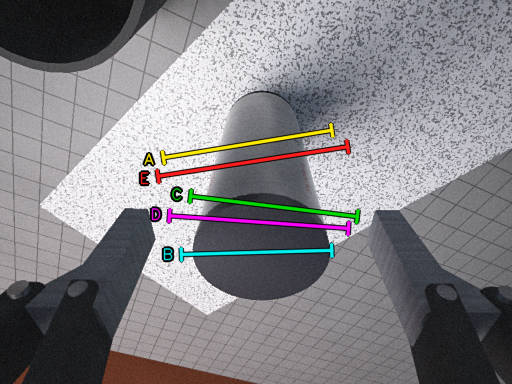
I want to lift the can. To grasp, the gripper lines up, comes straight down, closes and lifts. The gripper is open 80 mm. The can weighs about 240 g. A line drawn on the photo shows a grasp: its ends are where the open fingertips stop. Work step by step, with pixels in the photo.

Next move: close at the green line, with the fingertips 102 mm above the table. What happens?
Open fingertips: (190, 196) and (357, 216)
Way in: clear.
The fingers overlap it by 32 mm from their tips.
Width at the pads: 54 mm
Once gripped, the pads press on it head-on.
Weight: about 240 g
Center of mass: (261, 170), 2 mm horizontally from the middle of where it's gripped
The pads can hold that.
Answer: It's held firmly, and lifts cleanly.
